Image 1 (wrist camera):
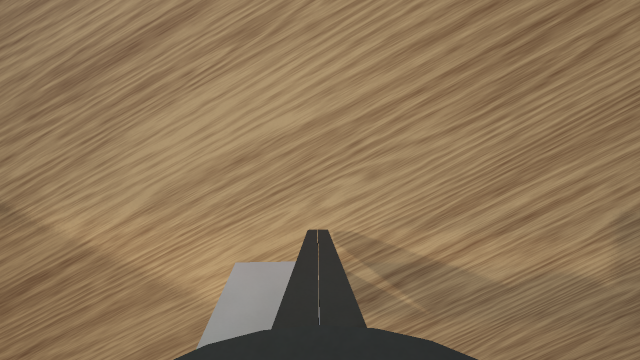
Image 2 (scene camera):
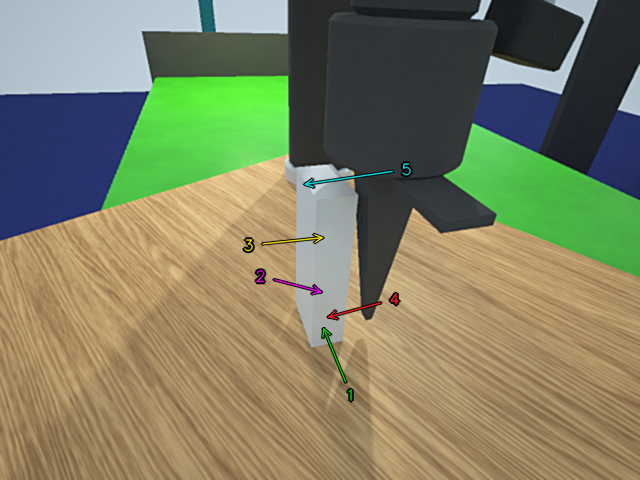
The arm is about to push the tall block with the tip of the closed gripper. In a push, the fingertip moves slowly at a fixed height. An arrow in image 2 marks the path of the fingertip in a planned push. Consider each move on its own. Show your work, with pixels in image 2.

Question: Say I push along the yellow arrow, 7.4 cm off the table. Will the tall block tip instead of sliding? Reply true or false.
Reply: Center of mass: (321, 260)
Path: (262, 243) to (322, 237)
The push is 7.4 cm up, and the edge of the base is 1.1 cm past the center of mass.
Tipping takes table friction over about 0.1, and most tables have more.
Answer: true

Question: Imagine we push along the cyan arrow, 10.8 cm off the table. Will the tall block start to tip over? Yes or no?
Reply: Center of mass: (321, 260)
Path: (392, 171) to (305, 184)
The push is 10.8 cm up, and the edge of the base is 1.3 cm past the center of mass.
Tipping takes table friction over about 0.1, and most tables have more.
Answer: Yes
